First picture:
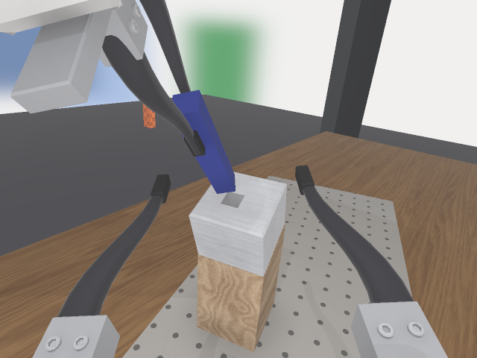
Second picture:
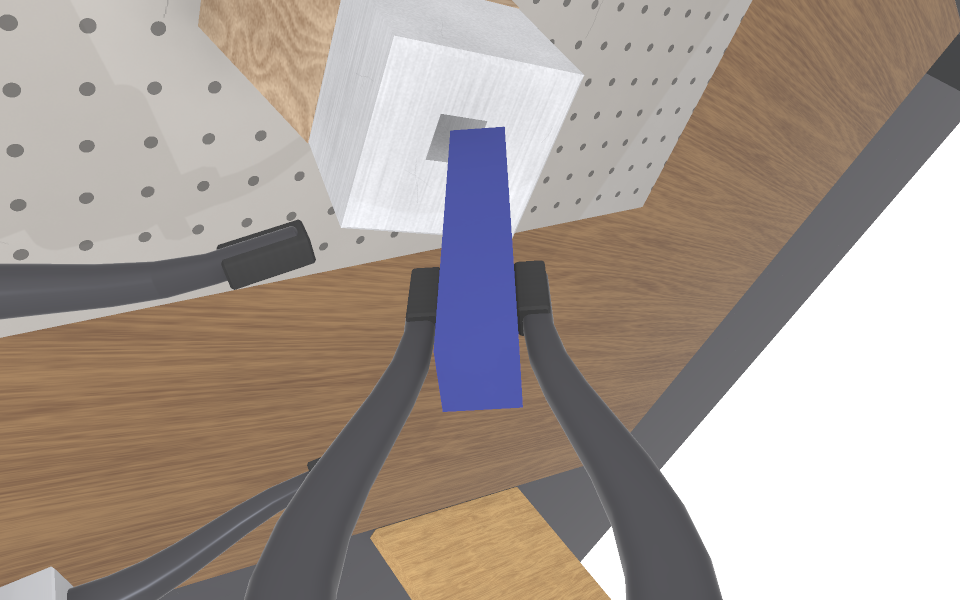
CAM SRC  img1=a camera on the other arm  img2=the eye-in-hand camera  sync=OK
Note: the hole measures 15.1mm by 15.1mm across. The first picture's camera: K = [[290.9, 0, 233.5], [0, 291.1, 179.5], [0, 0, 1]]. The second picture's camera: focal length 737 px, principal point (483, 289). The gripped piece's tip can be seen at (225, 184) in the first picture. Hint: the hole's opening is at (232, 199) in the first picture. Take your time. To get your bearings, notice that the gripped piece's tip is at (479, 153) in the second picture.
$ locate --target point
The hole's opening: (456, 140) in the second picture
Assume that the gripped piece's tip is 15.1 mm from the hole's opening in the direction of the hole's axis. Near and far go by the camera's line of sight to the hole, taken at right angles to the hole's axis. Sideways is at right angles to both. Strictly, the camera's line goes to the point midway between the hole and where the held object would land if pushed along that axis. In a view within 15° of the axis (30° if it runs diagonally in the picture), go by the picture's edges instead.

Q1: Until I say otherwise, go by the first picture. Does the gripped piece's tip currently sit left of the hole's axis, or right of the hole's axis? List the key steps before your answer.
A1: Leading end at (225, 184), hole at (232, 199)
Gap along the axis ≈ 15.1 mm
Pushed straight in, it lands at (227, 198)
Its miss has a component of 5.1 px left
Scale that way ≈ 1.23 px/mm
Offset = 5.1 / 1.23 = 4.1 mm
Final answer: left
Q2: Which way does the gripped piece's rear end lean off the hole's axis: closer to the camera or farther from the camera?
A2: closer
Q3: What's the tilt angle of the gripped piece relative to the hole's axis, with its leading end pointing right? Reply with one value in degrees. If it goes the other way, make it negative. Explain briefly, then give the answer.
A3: Leading end at (225, 184)
50 mm back along its center line: (207, 147)
If it were straight, that would be at (219, 128)
The difference has a component of 13.2 px left
At about 1.54 px/mm, that's 13.2 / 1.54 = 8.6 mm
Its rear end leans asin(8.6 / 50) = 10° that way, so its leading end points right
Final answer: 10
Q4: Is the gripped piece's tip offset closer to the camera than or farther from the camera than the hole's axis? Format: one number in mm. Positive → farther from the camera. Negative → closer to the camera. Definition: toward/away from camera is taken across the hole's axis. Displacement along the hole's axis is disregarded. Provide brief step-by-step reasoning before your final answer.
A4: The first picture: leading end at (225, 184), hole at (232, 199)
The second picture: leading end at (479, 153), hole at (456, 140)
Let g be the gap along the axis, d the offset away from the first picture's camera, and s the offset to the right in the first picture
s ≈ -4.1 mm
In the first picture it looks 12.3 mm out along the axis: 0.71 g + 0.7 d + 0.01 s = 12.3
In the second picture it looks 3.4 mm across the axis (right is positive): 0.95 d - 0.32 s = 3.4
Solving: g = 15.2 mm, d = 2.2 mm
Final answer: 2.2
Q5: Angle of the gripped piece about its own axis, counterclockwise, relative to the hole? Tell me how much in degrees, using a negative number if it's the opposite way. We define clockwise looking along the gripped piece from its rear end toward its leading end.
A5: 24
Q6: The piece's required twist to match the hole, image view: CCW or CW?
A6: CW
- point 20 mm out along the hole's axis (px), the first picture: (230, 180)
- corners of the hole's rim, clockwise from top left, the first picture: (228, 191), (245, 195), (237, 208), (220, 203)
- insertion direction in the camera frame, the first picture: [0.07, 0.76, 0.65]
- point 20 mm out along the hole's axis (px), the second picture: (480, 177)
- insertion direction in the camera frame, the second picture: [-0.35, -0.65, 0.68]
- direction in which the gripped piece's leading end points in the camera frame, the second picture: [0.00, -0.59, 0.80]
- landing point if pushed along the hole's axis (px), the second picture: (461, 126)
